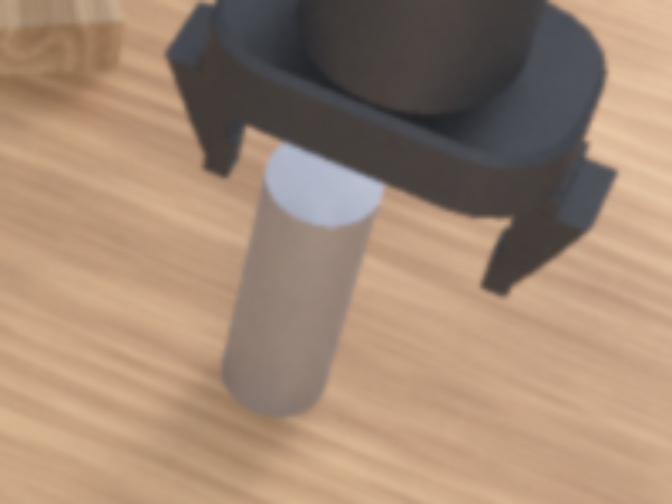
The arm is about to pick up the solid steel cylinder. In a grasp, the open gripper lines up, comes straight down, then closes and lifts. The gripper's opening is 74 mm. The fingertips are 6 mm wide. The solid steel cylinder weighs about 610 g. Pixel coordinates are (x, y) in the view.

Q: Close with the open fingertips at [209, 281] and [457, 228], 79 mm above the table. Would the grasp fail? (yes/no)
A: yes
